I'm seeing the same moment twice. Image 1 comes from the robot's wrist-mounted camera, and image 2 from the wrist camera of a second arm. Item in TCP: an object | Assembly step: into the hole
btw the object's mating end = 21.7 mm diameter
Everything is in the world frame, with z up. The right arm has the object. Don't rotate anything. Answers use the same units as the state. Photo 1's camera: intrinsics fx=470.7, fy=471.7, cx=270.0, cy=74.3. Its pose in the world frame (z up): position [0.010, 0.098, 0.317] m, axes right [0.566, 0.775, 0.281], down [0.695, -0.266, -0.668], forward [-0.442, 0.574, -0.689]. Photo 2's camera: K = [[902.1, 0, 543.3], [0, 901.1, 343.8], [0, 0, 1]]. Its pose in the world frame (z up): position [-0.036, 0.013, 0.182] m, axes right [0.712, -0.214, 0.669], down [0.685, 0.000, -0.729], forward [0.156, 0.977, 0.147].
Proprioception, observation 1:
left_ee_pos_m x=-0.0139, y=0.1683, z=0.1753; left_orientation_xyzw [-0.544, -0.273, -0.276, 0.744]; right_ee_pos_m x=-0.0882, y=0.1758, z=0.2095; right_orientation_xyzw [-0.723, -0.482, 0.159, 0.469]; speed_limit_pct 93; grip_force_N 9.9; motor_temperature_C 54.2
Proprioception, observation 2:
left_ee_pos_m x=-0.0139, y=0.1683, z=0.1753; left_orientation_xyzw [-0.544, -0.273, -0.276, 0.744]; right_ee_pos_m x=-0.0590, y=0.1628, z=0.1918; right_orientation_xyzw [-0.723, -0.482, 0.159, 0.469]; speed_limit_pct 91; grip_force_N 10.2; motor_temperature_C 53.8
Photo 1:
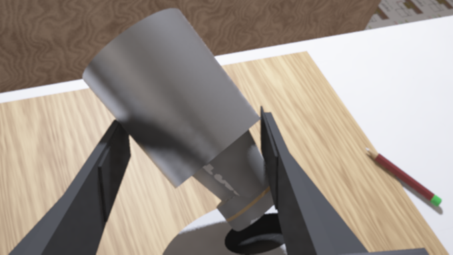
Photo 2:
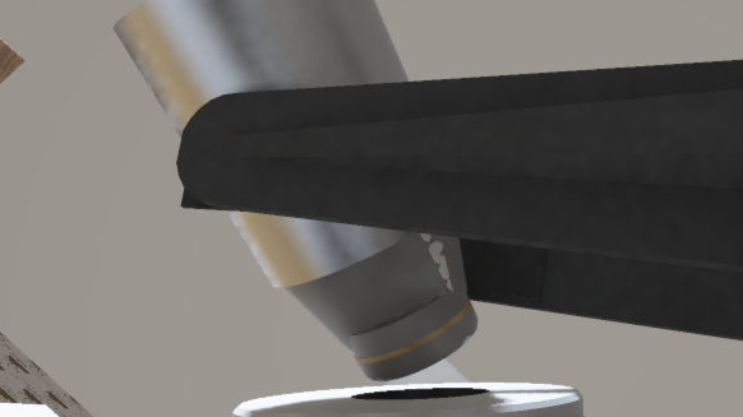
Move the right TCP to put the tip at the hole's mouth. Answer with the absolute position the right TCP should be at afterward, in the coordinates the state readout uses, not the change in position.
x=-0.0542, y=0.1608, z=0.1859
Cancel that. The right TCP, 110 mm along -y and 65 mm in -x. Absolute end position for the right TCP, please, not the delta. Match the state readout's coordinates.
x=-0.1240, y=0.0528, z=0.1918
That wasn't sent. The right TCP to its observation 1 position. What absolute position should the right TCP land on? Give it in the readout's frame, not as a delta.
x=-0.0882, y=0.1758, z=0.2095
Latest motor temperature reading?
53.8 C
